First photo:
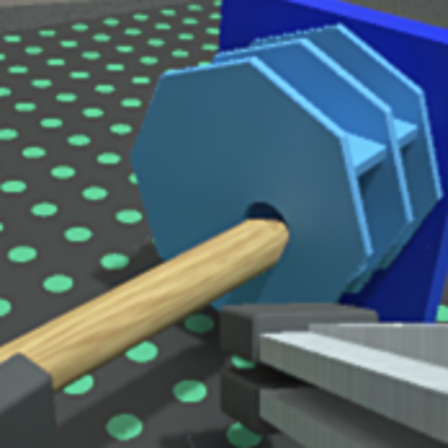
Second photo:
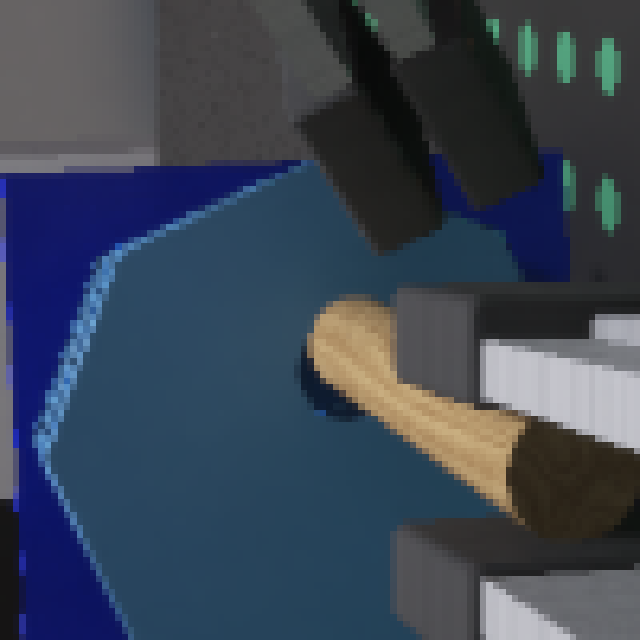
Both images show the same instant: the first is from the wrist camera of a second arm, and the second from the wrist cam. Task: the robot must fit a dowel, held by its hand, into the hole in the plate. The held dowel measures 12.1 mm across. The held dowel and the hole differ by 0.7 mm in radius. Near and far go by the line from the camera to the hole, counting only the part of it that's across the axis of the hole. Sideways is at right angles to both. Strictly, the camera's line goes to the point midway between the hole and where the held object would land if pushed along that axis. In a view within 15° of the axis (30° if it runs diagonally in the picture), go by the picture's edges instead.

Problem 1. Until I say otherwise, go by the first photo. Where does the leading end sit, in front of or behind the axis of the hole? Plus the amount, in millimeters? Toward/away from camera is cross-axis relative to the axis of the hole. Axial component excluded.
in front, 3.3 mm

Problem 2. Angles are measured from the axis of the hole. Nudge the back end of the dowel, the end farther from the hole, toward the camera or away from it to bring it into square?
Toward the camera

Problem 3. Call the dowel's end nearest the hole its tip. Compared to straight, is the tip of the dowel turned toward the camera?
Yes

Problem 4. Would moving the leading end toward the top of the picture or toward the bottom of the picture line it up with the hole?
up

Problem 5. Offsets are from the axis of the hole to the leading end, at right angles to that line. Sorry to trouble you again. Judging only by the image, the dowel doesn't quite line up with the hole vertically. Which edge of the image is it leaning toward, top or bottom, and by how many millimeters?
Bottom, 2.9 mm

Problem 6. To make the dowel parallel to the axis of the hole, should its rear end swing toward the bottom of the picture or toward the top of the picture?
down
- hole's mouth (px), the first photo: (265, 227)
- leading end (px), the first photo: (279, 233)
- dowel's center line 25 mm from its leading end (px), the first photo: (204, 274)
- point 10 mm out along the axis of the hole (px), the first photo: (240, 244)
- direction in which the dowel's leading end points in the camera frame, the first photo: [0.65, -0.36, 0.67]
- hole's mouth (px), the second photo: (349, 369)
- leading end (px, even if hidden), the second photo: (344, 336)
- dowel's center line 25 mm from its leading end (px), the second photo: (390, 364)
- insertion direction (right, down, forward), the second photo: [-0.28, 0.05, 0.96]
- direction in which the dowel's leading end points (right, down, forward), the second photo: [-0.30, -0.06, 0.95]
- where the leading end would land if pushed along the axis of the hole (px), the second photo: (343, 336)
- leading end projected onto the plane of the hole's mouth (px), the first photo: (280, 232)
